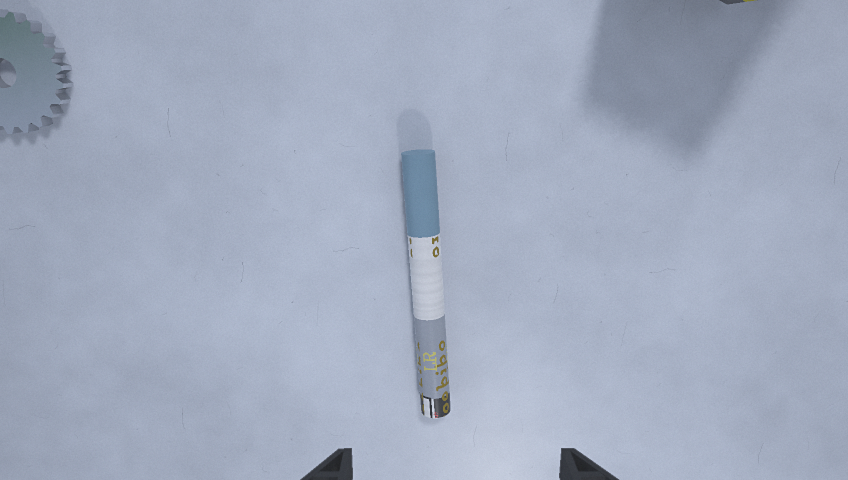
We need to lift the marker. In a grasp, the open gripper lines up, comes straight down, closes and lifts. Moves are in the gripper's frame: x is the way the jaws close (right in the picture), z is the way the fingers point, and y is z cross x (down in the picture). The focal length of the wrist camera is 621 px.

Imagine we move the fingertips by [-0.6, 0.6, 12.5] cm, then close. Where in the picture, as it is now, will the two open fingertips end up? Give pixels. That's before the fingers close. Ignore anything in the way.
[368, 310] and [492, 310]

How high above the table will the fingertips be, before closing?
2.2 cm

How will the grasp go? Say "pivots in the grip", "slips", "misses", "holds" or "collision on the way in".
misses

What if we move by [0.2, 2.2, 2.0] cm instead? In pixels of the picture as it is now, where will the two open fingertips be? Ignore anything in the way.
[367, 479] and [549, 479]

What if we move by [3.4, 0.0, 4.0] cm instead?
[460, 391] and [632, 391]
